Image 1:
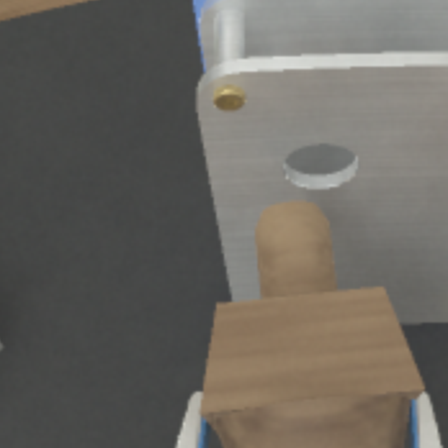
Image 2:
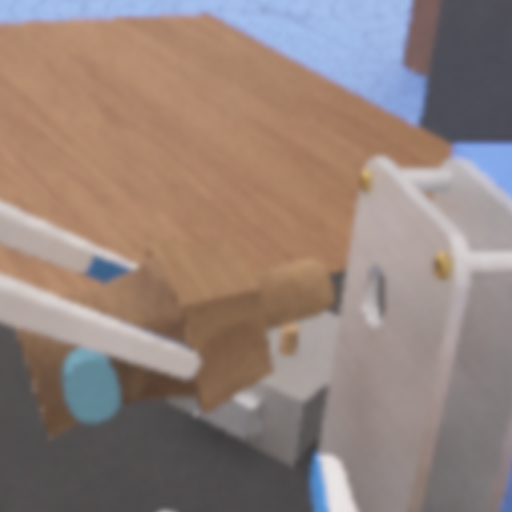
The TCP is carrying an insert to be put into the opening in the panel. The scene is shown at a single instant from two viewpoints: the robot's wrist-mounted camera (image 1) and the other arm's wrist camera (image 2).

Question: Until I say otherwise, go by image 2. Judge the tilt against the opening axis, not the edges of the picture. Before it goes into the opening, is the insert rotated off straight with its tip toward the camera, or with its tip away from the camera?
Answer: It's rotated with its tip toward the camera.

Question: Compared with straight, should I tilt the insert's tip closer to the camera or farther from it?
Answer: Farther from the camera.

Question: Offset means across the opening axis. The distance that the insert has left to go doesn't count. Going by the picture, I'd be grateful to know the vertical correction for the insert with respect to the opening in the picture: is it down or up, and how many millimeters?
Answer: Down, 3 mm

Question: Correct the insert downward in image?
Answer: Yes

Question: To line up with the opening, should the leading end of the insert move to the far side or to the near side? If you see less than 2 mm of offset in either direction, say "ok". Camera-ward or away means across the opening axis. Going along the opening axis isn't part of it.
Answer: near side

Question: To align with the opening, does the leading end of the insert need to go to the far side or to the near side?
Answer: near side

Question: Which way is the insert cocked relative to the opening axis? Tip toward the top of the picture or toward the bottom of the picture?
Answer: up
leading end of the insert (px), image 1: (290, 211)
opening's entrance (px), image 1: (320, 166)
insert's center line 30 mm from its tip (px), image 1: (308, 382)
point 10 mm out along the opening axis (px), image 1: (323, 213)
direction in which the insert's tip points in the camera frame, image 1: [-0.11, -0.99, 0.11]
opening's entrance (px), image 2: (374, 295)
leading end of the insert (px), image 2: (325, 283)
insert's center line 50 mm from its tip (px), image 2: (109, 346)
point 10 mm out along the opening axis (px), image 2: (330, 296)
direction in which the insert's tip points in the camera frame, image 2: [0.96, -0.28, 0.04]
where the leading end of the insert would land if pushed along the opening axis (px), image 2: (367, 283)
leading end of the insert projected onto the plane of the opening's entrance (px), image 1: (288, 166)

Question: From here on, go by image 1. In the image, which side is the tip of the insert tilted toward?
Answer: Left

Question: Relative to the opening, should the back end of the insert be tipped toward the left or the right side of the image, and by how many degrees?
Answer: Toward the left side, 4 degrees

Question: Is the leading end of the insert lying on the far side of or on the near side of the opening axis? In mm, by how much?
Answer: near side, 1 mm

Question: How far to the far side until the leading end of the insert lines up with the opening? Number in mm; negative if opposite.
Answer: 1
